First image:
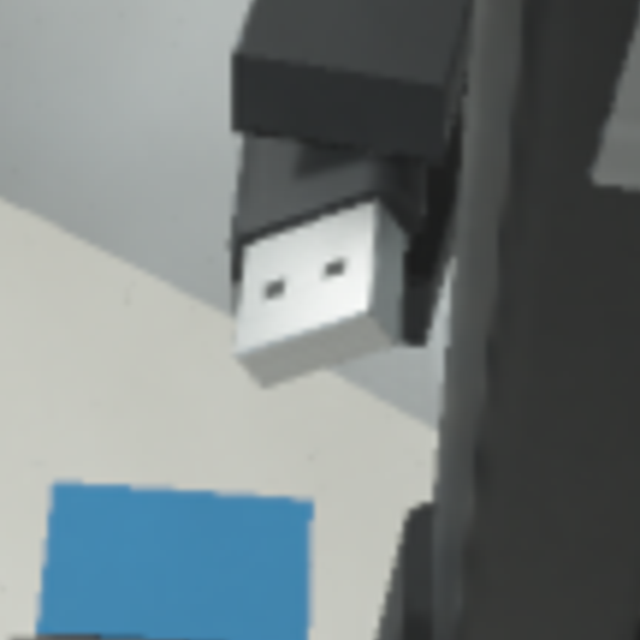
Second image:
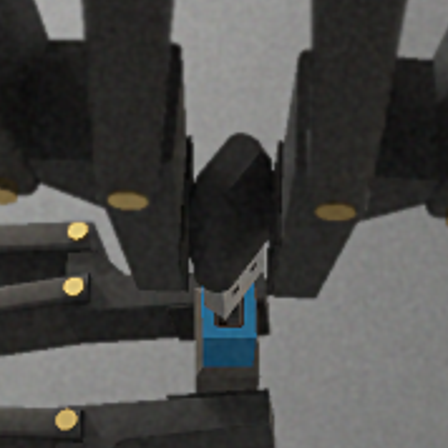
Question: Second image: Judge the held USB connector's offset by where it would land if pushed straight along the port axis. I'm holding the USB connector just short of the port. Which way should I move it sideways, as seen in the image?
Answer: Left.
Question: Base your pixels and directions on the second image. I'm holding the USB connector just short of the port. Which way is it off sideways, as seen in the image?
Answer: Right.
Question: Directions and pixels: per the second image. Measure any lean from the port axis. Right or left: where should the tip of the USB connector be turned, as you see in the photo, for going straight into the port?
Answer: left
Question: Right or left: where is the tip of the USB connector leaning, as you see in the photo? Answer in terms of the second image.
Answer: right
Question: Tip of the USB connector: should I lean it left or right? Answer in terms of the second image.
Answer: Left.
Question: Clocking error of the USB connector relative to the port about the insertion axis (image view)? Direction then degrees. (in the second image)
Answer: CW 36 deg
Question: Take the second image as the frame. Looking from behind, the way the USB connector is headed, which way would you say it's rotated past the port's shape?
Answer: Clockwise.
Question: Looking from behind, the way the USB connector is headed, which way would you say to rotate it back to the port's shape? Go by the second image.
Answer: Counterclockwise.
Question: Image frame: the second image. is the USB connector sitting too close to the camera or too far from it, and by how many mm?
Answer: too close to the camera, 9.0 mm
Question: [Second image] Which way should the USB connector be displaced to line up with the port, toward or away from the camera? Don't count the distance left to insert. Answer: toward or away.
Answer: away
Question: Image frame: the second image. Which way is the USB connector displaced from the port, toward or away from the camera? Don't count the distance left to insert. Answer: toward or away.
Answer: toward
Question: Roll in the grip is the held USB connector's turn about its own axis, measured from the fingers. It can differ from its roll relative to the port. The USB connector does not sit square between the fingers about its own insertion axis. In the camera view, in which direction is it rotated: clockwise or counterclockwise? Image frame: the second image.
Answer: Clockwise
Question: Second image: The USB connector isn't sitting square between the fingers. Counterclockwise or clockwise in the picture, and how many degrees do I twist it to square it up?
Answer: Counterclockwise, 32°
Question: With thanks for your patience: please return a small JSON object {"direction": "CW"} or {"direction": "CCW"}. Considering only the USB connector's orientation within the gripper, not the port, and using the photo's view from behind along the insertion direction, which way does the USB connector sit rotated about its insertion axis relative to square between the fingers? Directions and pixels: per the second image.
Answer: {"direction": "CW"}
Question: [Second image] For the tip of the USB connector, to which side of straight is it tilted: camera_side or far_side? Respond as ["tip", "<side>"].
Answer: ["tip", "far_side"]
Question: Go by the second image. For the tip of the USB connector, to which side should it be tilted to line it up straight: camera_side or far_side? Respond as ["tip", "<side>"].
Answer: ["tip", "camera_side"]
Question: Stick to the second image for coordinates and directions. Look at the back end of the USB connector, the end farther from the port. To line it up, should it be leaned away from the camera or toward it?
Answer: Away
